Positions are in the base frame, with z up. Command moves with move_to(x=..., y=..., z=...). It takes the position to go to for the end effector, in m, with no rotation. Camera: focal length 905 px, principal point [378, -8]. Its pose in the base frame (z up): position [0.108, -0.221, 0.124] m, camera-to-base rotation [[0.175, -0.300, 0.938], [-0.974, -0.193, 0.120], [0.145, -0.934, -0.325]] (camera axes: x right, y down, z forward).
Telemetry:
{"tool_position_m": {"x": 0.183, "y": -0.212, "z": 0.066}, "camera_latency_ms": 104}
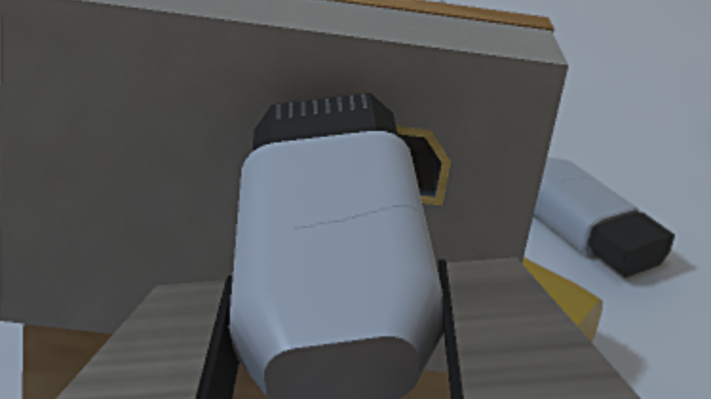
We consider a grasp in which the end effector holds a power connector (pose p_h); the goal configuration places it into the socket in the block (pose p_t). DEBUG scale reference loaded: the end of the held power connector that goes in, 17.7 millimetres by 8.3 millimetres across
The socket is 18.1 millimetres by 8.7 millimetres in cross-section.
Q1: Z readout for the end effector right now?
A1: 0.066 m
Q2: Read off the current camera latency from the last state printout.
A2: 104 ms
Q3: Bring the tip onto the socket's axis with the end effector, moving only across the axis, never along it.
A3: move_to(x=0.184, y=-0.219, z=0.061)
